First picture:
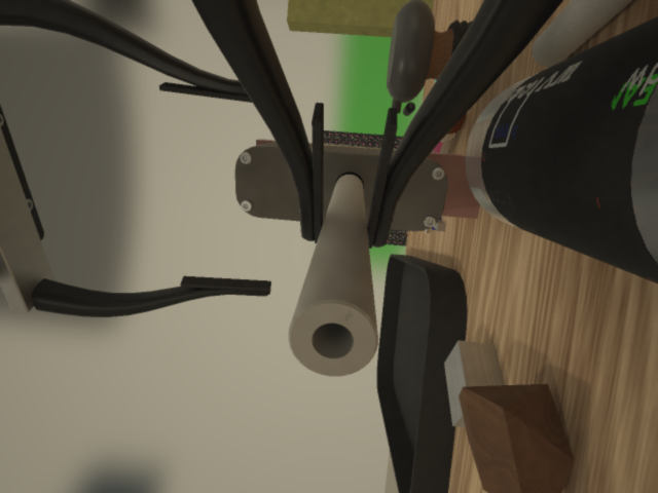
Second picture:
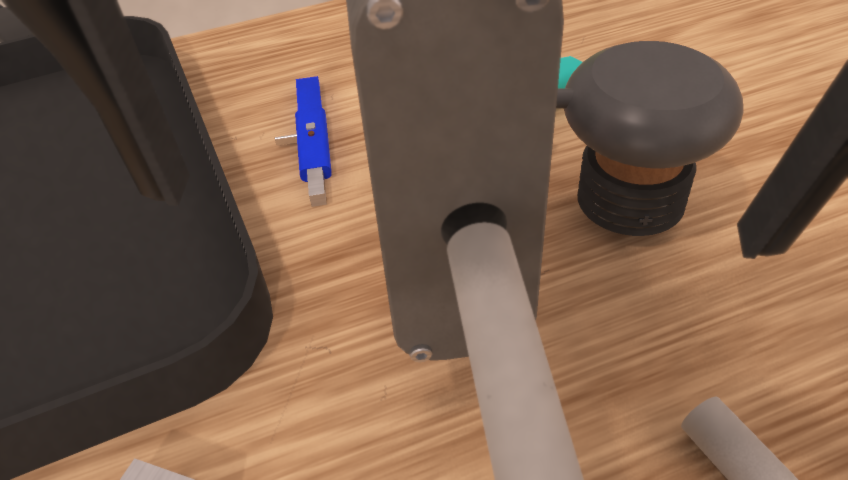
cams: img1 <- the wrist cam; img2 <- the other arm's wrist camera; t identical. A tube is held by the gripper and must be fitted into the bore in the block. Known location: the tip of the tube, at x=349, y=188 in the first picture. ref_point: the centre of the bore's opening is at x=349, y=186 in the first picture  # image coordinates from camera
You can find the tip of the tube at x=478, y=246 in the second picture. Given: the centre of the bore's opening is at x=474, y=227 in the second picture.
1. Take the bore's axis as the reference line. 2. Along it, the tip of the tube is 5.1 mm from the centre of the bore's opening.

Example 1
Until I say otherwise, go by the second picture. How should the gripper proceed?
It's lined up and straight, so guide it straight in.
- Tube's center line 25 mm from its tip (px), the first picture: x=347, y=200
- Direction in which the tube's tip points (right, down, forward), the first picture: [0.08, -0.34, 0.94]
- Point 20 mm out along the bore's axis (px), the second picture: x=495, y=308
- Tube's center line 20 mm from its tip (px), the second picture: x=500, y=331
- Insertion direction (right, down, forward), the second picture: [-0.12, -0.70, 0.70]
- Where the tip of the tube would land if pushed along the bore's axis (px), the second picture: x=473, y=227
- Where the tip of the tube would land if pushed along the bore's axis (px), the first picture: x=349, y=186
